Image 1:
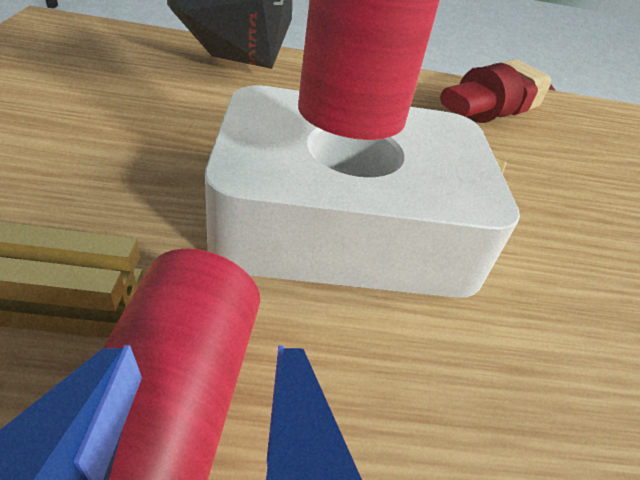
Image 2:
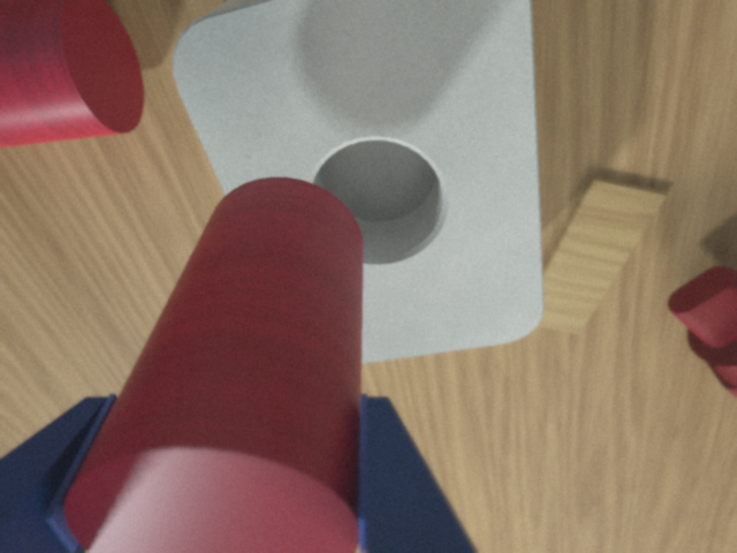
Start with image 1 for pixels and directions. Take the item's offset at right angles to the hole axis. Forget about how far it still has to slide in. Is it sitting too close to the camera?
Yes
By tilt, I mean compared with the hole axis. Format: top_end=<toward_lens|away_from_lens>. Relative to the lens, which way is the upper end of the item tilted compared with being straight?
top_end=away_from_lens
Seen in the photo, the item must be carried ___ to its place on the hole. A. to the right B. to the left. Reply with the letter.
A
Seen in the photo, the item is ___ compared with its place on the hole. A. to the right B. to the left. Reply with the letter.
B
